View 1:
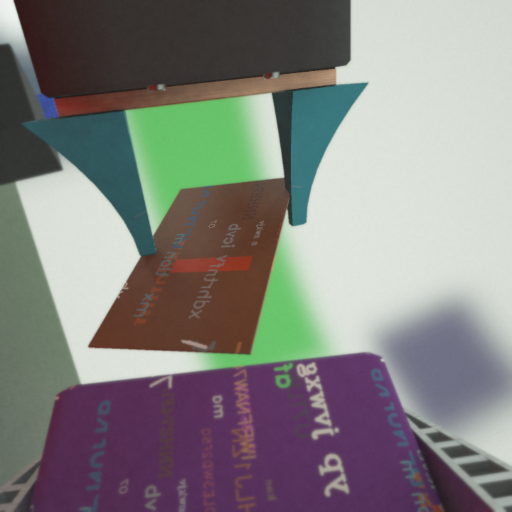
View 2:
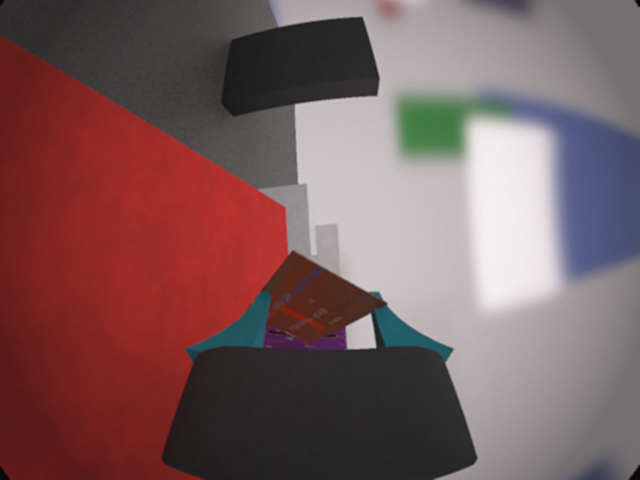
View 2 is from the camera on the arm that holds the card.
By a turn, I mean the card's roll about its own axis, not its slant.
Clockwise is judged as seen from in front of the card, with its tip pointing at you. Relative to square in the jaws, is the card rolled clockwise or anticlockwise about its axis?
Anticlockwise
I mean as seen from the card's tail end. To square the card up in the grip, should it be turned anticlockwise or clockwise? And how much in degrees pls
Anticlockwise, 16°
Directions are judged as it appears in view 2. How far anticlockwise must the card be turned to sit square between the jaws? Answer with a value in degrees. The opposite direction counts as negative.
16
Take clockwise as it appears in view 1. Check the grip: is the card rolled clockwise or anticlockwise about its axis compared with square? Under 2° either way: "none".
Anticlockwise
